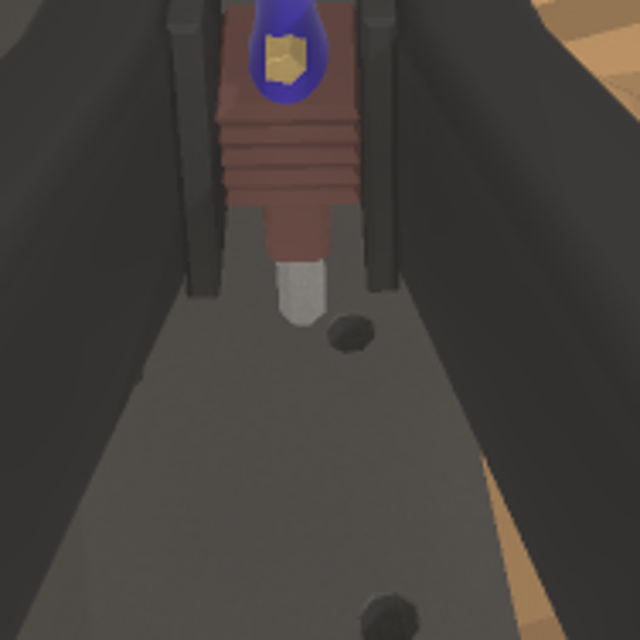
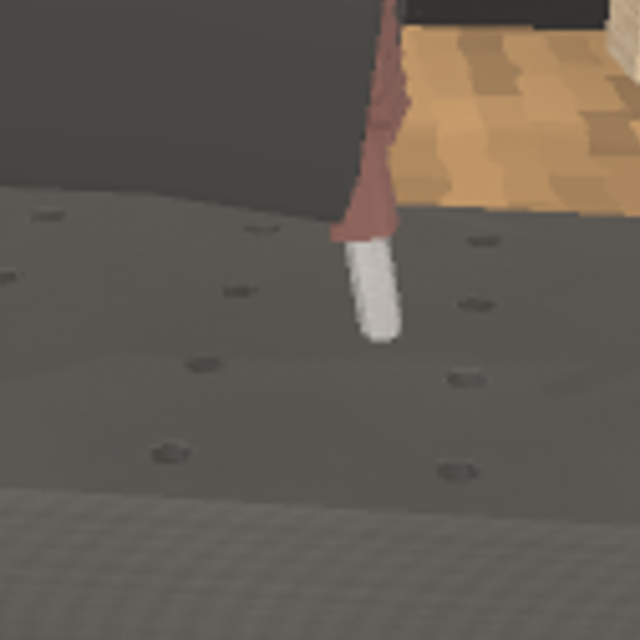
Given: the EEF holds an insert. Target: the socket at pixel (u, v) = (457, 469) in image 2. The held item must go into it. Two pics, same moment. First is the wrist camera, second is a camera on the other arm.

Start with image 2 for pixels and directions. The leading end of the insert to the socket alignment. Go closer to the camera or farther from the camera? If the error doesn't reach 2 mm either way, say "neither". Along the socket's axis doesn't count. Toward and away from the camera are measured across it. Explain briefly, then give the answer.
Image 2: bottom at [382, 332], socket at [457, 469]
Image 1: bottom at [303, 307], socket at [350, 331]
Let g be the gap along the axis, d the offset away from image 2's camera, and s the offset to the right in image 2
s ≈ -8.5 mm
In image 2 it looks 14.2 mm out along the axis: 0.89 g + 0.45 d + 0.01 s = 14.2
In image 1 it looks -3.9 mm across the axis (right is positive): -1.0 d = -3.9
Solving: g = 14.1 mm, d = 3.9 mm
=> Closer

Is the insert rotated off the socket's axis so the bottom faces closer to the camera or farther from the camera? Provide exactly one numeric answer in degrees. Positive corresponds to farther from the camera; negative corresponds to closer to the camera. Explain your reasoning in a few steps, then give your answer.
If it were straight, the insert would be seen about 67° from end-on
It's seen about 62° from end-on
Its top leans 67 - 62 = 5° closer to the camera, so its bottom points farther from the camera
=> 5

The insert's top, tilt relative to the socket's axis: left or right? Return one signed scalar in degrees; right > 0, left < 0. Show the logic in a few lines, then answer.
Bottom at [382, 332]
10 mm back along its center line: [367, 247]
If it were straight, that would be at [385, 242]
The difference has a component of 17.1 px left
At about 9.71 px/mm, that's 17.1 / 9.71 = 1.8 mm
Its top leans asin(1.8 / 10) = 10° that way, so its bottom points right
=> -10
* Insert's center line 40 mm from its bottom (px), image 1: [285, 3]
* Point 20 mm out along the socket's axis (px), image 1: [321, 189]
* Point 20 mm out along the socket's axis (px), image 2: [465, 296]
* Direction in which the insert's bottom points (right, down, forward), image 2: [0.15, 0.78, 0.60]
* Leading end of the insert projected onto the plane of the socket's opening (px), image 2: [379, 450]
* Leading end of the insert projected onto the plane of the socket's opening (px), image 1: [325, 406]

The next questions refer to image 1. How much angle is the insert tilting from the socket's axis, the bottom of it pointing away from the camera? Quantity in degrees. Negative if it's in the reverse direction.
10

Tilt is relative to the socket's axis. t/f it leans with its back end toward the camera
true
